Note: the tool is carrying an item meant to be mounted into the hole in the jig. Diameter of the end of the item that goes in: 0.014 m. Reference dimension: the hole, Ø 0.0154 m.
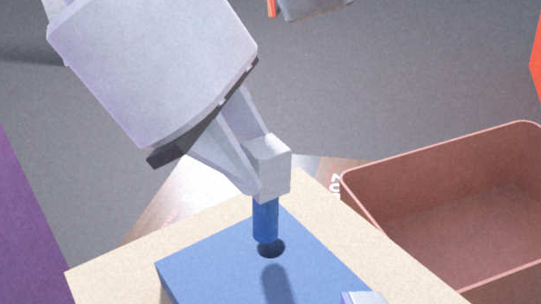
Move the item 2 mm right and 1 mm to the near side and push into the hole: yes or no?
No. Tilt the item's top 6° left, pivoting on its leading end. Then make that move, and slide it straight in.
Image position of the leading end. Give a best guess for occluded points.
(265,236)
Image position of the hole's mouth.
(271,247)
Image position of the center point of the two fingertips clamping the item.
(264,175)
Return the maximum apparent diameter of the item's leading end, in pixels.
20 px
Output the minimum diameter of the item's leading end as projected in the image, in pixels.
14 px
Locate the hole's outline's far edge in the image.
(269,238)
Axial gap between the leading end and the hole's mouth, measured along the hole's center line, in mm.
8 mm
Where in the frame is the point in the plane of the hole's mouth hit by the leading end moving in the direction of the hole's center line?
(266,247)
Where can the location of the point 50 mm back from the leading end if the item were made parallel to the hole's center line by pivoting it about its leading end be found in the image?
(255,162)
